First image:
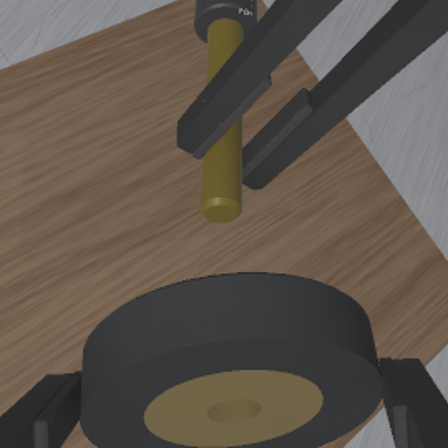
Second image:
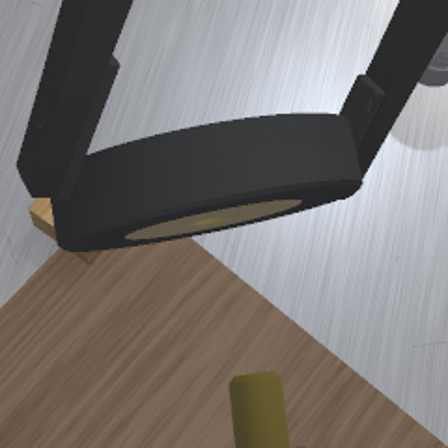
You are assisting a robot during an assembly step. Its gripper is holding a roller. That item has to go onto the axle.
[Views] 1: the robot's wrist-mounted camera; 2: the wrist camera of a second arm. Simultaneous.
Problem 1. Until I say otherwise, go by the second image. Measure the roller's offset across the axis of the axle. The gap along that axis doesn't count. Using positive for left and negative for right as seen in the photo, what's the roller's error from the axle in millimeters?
+3.7 mm
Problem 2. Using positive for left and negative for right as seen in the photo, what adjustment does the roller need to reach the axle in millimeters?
-3.7 mm
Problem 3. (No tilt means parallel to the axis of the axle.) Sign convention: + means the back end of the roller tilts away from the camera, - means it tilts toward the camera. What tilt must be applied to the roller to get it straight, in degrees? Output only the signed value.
+4
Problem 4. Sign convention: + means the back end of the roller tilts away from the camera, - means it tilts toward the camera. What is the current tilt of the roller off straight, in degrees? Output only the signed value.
-4
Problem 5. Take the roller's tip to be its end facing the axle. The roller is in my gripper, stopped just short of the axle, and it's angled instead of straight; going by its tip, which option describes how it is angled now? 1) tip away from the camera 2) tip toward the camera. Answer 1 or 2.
1
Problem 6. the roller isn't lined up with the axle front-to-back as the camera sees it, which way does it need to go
forward, toward the camera
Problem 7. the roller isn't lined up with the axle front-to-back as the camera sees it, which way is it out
back, away from the camera
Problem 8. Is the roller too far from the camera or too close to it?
Too far from the camera, by 2.1 mm.
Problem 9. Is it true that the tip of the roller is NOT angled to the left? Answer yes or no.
yes
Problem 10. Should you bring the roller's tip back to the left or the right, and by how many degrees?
The left, 4°
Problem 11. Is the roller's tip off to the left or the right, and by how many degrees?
The right, 4°
